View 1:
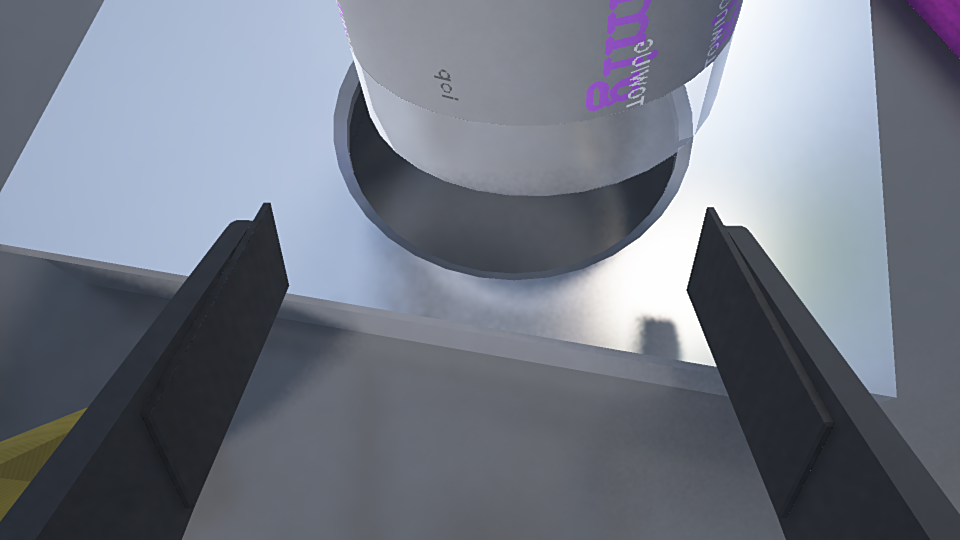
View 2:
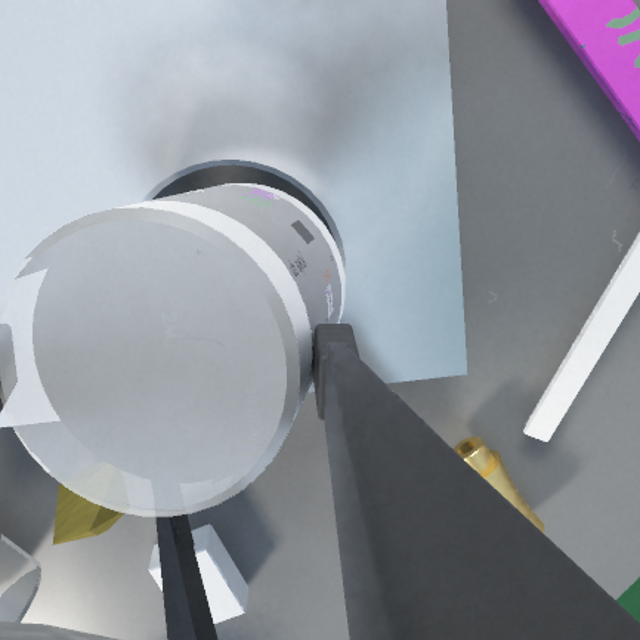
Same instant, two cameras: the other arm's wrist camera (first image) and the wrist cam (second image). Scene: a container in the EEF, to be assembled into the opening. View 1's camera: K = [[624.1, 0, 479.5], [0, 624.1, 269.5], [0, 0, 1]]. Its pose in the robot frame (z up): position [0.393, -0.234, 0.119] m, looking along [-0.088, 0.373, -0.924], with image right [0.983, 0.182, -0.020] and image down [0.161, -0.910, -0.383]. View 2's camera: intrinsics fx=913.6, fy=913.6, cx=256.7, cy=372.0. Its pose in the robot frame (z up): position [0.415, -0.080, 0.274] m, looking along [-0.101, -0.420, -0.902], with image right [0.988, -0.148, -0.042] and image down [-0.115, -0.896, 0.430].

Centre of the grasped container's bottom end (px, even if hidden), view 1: (537, 76)
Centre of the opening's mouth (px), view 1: (511, 113)
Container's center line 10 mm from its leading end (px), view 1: (536, 22)
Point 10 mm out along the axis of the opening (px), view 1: (513, 77)
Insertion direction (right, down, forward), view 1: [0.02, 0.38, 0.92]
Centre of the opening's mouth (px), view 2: (232, 273)
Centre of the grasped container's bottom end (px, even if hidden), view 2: (244, 286)
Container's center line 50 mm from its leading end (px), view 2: (202, 320)
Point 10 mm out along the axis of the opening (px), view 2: (229, 285)
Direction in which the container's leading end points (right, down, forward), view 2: [0.18, -0.24, 0.95]
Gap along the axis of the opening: 11 mm
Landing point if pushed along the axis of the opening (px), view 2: (246, 272)
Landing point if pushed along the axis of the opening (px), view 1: (533, 118)
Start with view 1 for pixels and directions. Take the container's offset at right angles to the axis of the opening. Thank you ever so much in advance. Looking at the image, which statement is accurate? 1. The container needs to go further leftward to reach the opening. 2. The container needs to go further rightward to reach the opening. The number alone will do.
1
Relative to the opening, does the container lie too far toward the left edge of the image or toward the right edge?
It lies too far toward the right edge.
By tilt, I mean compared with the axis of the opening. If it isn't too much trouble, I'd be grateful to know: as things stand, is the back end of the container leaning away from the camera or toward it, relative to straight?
Away
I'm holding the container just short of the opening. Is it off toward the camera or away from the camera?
It's off toward the camera.
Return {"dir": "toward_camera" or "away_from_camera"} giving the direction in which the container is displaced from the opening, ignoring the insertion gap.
{"dir": "toward_camera"}
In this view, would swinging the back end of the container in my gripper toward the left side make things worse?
Yes
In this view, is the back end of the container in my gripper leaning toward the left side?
Yes
